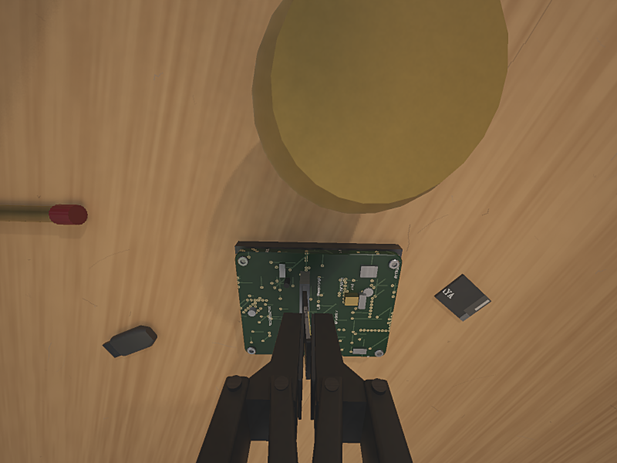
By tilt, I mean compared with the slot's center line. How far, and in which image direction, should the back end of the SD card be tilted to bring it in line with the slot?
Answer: 5° to the left
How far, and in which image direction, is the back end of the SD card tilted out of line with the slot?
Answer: 5° to the right
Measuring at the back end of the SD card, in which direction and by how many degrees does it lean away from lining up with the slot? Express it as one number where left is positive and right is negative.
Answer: -5°
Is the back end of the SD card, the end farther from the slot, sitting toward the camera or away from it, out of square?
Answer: Away from it
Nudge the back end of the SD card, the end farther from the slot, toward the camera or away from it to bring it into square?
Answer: Toward the camera
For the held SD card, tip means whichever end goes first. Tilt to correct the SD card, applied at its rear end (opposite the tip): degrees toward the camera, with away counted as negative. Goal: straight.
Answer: 4°
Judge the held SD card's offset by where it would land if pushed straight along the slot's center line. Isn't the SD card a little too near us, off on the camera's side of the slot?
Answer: Yes
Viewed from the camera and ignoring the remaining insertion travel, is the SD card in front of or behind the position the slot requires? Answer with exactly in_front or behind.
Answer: in_front
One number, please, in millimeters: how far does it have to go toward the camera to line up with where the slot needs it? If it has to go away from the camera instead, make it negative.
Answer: -2 mm
